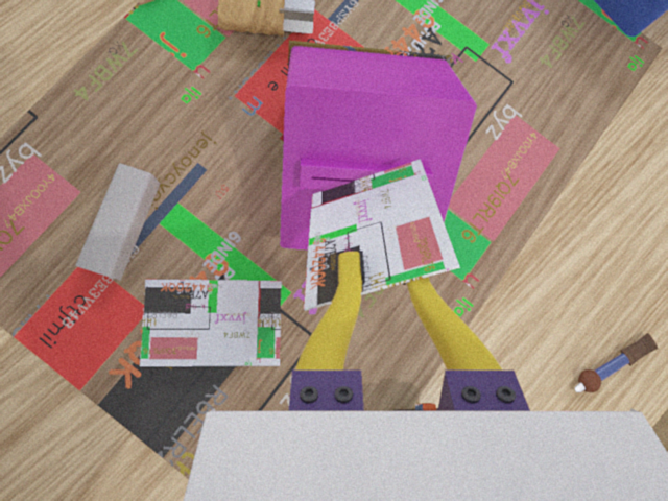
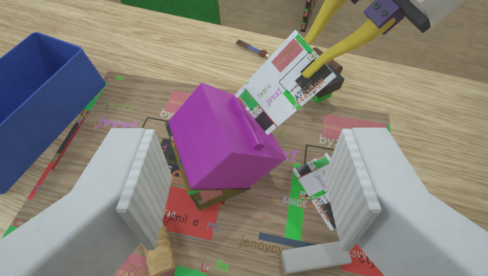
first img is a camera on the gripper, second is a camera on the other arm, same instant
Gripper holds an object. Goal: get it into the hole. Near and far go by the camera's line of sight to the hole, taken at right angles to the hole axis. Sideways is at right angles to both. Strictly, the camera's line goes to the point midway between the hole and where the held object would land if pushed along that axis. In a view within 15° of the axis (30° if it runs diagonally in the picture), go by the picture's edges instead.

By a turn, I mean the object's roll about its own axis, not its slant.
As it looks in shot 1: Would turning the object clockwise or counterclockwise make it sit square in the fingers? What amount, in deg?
20.0 degrees clockwise
